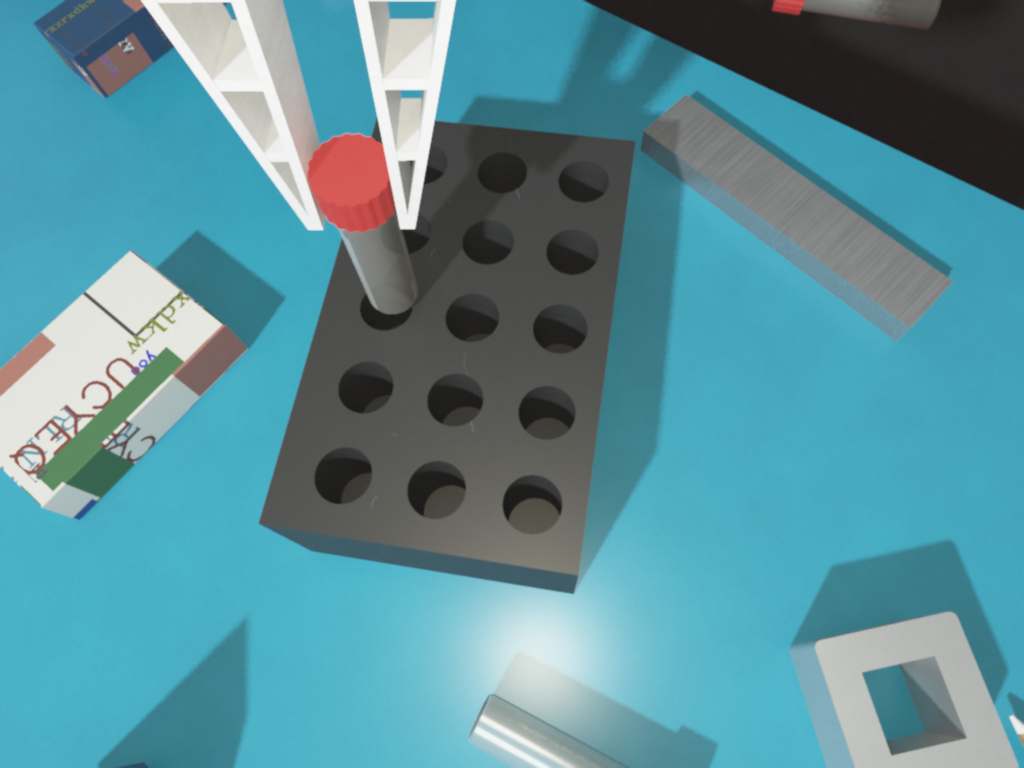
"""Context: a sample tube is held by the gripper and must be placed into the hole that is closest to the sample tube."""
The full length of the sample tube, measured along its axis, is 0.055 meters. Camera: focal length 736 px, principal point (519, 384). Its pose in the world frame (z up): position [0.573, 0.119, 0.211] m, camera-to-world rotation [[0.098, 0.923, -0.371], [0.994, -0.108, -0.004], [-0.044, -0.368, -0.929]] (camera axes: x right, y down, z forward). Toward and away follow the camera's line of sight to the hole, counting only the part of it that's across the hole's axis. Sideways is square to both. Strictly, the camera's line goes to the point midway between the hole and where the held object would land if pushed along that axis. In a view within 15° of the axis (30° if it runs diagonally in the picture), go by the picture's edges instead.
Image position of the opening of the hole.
(386, 306)
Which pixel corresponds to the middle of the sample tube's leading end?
(393, 292)
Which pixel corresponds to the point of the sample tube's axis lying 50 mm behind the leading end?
(355, 185)
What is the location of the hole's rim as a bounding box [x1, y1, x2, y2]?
[360, 283, 412, 330]
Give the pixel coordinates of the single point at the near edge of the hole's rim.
(395, 328)
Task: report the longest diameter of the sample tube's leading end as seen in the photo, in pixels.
45 px
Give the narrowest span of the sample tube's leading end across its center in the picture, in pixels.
40 px
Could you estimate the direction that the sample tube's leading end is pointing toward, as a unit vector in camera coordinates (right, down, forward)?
[-0.01, 0.30, 0.95]
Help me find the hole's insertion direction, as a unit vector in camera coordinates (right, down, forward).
[0.04, 0.37, 0.93]
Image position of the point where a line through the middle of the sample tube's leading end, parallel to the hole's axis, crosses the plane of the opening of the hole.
(395, 297)
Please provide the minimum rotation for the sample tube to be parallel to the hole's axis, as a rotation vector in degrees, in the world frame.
[3, -4, 0]
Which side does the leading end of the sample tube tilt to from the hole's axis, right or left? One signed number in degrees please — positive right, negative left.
-1
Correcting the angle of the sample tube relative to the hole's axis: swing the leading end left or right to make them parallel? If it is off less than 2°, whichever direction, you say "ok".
ok
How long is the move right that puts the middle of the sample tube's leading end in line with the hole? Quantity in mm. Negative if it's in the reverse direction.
-3.1
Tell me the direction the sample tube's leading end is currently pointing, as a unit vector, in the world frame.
[-0.07, -0.05, -1.00]
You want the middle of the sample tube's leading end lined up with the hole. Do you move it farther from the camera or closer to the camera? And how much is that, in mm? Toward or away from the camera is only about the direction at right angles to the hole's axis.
Closer, 1.4 mm
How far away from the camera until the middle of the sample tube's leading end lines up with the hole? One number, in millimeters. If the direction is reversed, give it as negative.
-1.4
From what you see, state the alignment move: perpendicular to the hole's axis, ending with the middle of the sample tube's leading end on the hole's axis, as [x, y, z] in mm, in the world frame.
[2.3, -2.5, 0.0]
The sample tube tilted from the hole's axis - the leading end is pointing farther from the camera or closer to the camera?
Farther
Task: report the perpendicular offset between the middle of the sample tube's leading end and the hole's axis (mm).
3.4 mm
